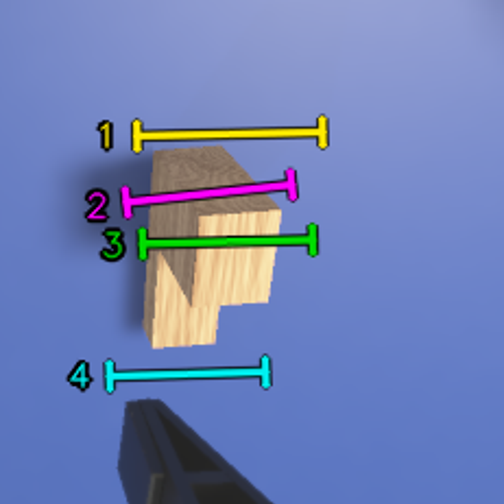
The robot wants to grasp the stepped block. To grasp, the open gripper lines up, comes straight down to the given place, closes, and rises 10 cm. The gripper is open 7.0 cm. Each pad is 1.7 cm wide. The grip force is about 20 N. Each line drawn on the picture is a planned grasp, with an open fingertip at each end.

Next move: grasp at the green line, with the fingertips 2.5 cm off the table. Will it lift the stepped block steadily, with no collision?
Yes
